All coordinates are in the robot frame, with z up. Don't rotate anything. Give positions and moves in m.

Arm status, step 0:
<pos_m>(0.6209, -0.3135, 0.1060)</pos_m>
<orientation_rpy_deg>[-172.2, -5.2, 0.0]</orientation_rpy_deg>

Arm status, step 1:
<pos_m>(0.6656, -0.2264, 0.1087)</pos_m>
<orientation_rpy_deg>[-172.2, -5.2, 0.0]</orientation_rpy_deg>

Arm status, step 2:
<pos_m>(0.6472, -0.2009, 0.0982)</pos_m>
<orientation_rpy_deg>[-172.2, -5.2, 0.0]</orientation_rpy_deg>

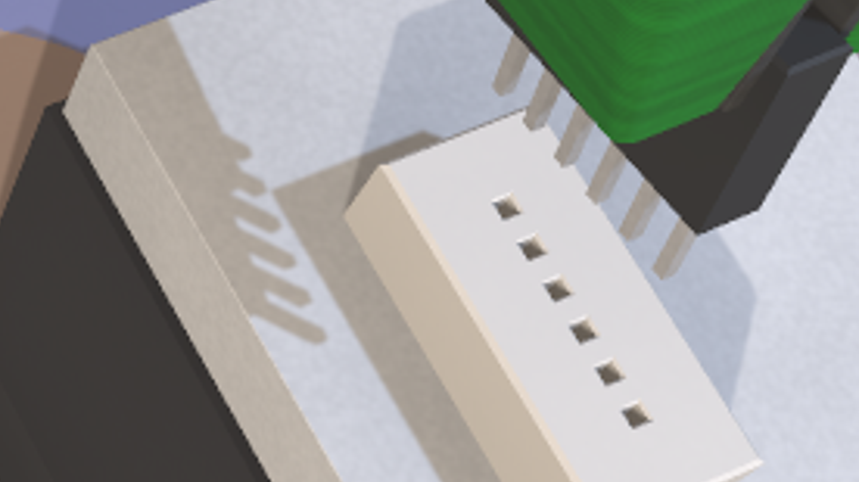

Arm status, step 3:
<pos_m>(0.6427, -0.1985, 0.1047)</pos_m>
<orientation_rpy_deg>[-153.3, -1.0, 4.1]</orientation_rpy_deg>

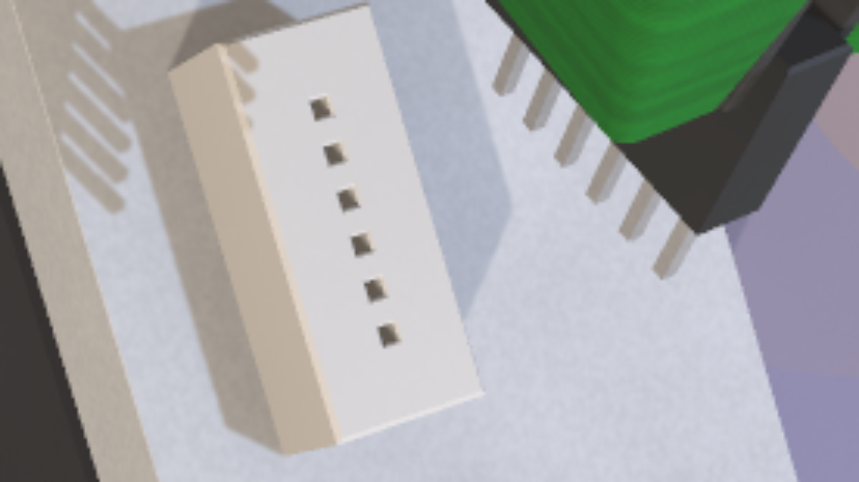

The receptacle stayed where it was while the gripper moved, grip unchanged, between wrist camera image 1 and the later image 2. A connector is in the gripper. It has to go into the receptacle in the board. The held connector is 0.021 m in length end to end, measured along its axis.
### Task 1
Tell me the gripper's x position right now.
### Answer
0.6427
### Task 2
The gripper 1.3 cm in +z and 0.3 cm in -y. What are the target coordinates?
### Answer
(0.6427, -0.2015, 0.1177)
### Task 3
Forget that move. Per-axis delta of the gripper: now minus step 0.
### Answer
(0.0218, 0.1150, -0.0013)
